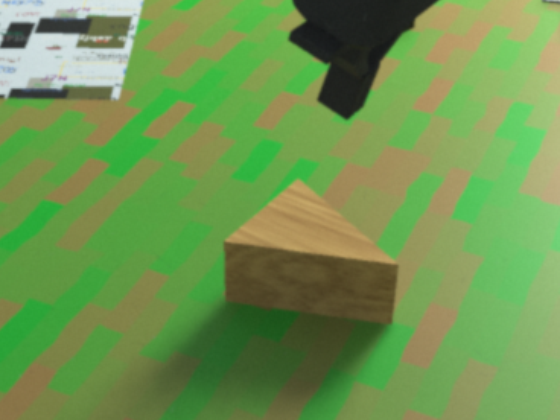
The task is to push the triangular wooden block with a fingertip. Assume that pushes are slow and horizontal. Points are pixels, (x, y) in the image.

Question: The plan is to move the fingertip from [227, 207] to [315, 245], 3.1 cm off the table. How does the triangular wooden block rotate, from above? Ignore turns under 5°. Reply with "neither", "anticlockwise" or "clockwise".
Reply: neither
